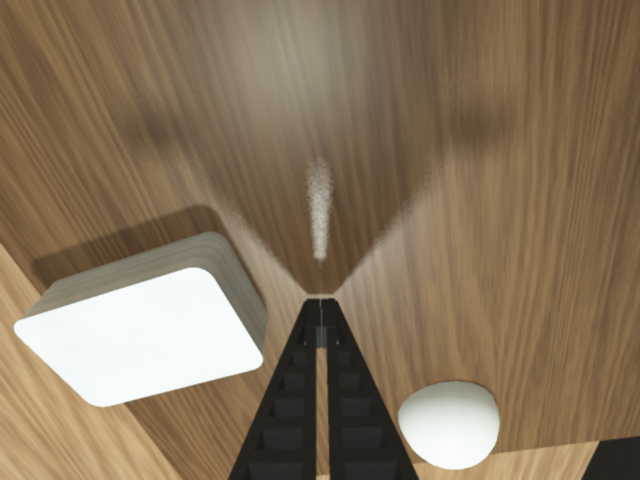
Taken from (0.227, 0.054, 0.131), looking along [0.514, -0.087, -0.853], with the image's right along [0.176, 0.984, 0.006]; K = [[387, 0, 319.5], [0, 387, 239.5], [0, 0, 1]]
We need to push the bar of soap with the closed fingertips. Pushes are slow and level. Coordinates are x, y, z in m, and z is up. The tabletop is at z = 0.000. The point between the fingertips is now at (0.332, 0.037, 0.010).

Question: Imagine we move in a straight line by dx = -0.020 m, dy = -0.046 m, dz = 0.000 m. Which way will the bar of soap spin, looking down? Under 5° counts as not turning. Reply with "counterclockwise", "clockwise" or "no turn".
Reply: counterclockwise
